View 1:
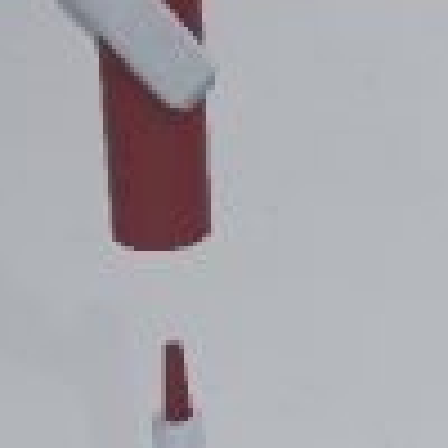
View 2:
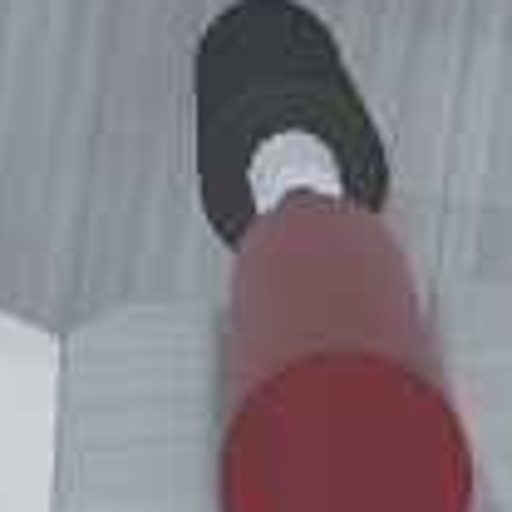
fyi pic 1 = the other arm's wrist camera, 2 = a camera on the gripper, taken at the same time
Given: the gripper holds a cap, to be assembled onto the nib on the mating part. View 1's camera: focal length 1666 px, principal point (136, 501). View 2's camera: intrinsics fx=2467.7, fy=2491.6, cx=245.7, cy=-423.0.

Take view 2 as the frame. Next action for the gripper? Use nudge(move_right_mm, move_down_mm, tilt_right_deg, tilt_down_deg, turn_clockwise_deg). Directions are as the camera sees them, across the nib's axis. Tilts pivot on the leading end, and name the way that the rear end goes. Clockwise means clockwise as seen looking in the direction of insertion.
nudge(0.0, -0.4, 2, 1, 0)
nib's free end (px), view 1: (173, 345)
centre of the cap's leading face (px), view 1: (161, 233)
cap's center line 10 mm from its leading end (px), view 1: (155, 137)
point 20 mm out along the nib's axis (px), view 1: (160, 165)
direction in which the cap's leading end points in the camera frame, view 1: [0.06, 0.86, 0.51]
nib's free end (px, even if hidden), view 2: (308, 235)
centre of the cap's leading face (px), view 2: (319, 285)
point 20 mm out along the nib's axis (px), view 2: (326, 306)
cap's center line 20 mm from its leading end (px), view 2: (330, 367)
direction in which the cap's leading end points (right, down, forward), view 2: [0.00, 0.09, 1.00]
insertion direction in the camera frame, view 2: [-0.02, 0.07, 1.00]
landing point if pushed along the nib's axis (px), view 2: (308, 241)
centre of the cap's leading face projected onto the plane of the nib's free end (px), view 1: (169, 346)
